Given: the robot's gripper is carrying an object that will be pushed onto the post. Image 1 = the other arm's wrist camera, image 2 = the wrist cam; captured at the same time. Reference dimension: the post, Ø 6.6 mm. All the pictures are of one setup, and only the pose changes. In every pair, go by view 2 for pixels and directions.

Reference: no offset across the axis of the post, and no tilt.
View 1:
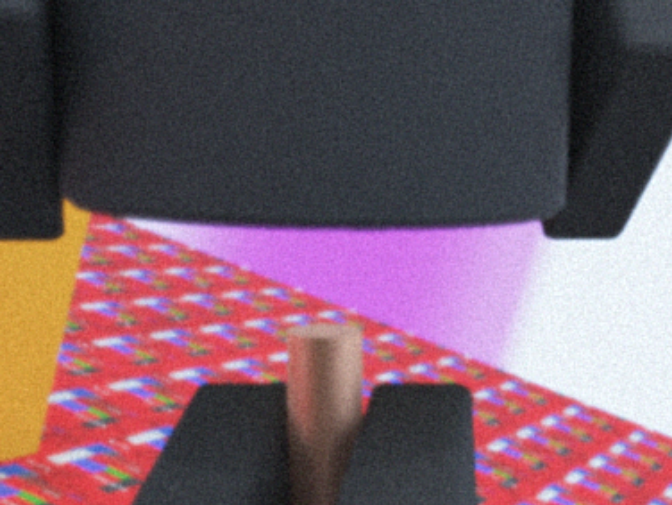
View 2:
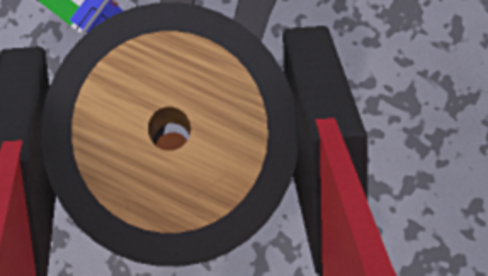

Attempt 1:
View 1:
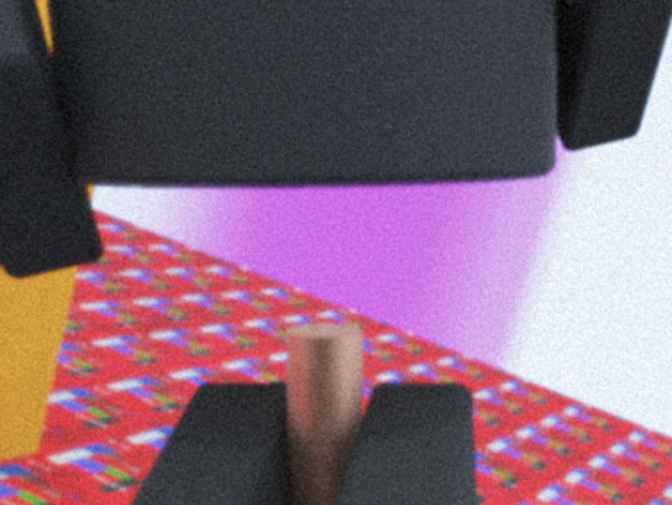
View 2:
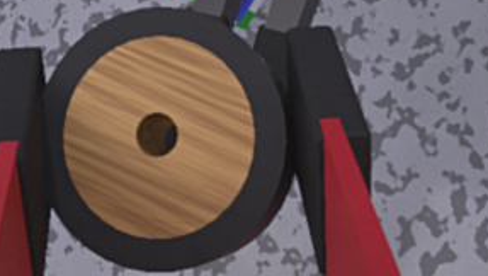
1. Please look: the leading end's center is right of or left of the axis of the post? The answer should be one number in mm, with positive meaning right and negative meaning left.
0
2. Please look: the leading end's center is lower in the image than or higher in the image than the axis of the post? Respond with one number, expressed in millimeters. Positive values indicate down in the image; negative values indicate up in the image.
3
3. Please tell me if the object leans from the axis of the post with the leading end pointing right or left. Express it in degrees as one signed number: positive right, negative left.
-2
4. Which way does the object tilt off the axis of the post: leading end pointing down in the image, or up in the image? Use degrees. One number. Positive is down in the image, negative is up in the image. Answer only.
-2
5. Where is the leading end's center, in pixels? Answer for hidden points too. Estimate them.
(183, 141)
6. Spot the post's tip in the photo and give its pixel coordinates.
(199, 129)

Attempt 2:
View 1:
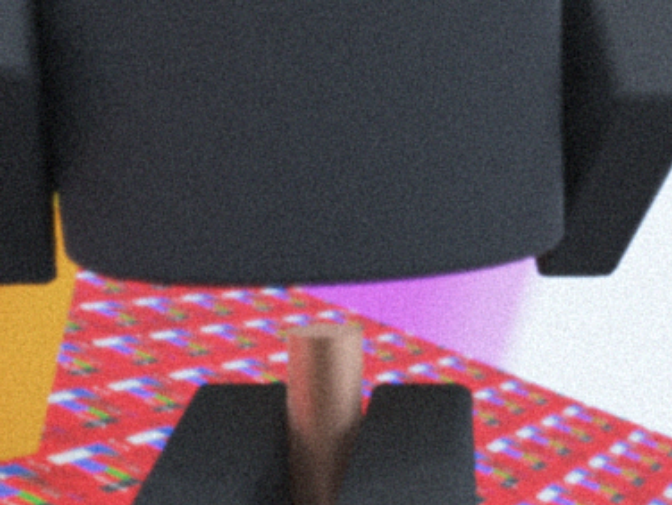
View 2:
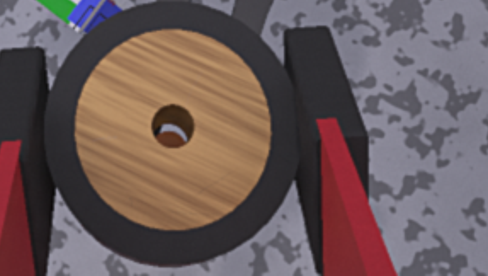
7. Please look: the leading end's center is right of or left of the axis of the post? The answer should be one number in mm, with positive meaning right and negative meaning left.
0
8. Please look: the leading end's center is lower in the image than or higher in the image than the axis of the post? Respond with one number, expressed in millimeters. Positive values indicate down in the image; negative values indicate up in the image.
0
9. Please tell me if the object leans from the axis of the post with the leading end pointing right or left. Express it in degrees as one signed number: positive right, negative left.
-3
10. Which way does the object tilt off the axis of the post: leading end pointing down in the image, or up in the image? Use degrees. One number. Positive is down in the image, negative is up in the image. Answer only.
1
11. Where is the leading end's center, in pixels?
(168, 144)
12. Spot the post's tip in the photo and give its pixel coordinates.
(169, 148)

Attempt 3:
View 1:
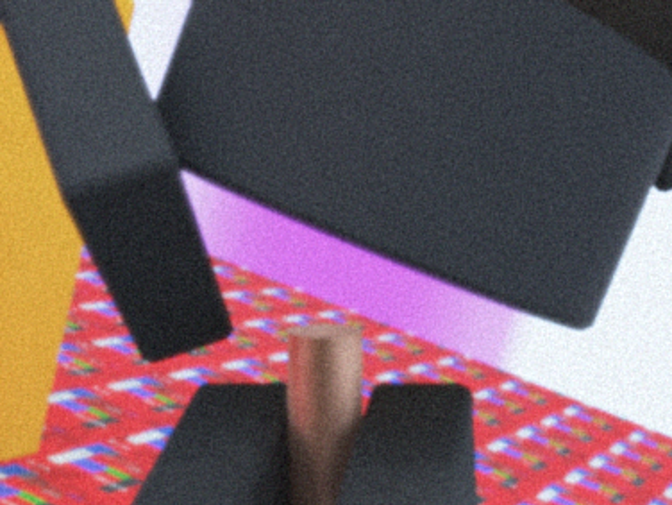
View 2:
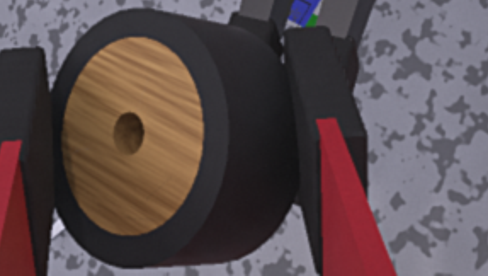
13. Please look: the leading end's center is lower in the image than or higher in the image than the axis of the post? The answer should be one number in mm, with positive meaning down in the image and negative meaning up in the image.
2
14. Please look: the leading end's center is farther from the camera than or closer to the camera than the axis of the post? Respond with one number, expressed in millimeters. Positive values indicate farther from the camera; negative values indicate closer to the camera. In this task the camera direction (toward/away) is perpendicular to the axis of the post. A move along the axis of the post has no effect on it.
4
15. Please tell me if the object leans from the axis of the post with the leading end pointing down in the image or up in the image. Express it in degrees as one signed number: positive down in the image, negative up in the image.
-8
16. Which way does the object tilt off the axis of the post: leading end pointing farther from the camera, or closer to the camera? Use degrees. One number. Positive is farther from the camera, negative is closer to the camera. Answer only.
-20
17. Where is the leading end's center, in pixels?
(210, 140)
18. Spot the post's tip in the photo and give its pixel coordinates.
(245, 139)
